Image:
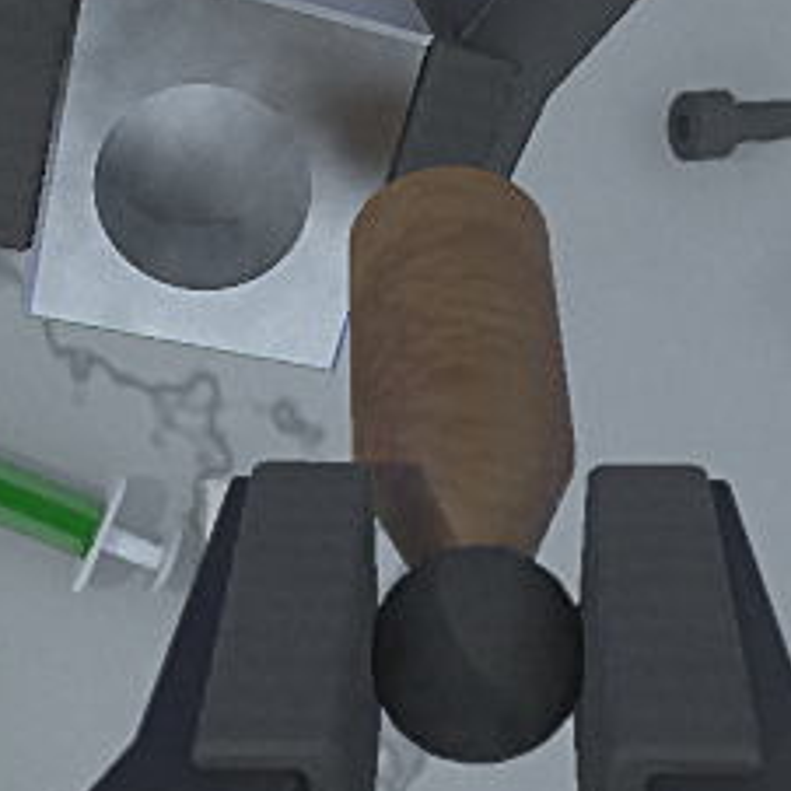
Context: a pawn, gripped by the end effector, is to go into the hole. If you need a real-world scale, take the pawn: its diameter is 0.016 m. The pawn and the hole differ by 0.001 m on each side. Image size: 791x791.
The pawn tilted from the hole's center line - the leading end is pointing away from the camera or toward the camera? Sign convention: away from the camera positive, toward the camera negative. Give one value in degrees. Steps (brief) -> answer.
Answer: If it were straight, the pawn would be seen about 28° from end-on
It's seen about 41° from end-on
Its tail end leans 41 - 28 = 13° away from the camera, so its leading end points toward the camera
Answer: -13
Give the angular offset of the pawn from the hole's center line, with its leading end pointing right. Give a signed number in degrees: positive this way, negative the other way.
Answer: 11
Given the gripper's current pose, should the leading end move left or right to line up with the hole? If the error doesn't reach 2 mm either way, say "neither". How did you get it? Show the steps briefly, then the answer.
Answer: Leading end at [448, 244], hole at [204, 192]
Gap along the axis ≈ 12.1 mm
Pushed straight in, it lands at [420, 181]
Its miss has a component of 210.0 px right
Scale that way ≈ 11.84 px/mm
Offset = 210.0 / 11.84 = 17.7 mm
Answer: Left
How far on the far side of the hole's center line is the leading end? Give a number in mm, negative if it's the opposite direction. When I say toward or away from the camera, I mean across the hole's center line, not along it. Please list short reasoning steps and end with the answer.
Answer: Leading end at [448, 244], hole at [204, 192]
Gap along the axis ≈ 12.1 mm
Pushed straight in, it lands at [420, 181]
Its miss has a component of 53.3 px away from the camera
Scale that way ≈ 11.31 px/mm
Offset = 53.3 / 11.31 = 4.7 mm
Answer: 4.7
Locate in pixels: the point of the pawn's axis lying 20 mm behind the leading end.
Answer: [462, 433]
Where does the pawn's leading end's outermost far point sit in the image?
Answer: [467, 310]
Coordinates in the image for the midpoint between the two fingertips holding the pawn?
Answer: [478, 590]
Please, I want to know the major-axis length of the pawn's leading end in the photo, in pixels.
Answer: 188
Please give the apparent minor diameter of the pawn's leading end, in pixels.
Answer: 145
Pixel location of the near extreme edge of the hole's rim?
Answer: [166, 89]
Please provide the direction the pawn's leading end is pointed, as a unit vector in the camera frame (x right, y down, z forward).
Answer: [-0.05, -0.83, 0.56]
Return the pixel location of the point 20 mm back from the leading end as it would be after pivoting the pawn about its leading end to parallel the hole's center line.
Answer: [504, 370]
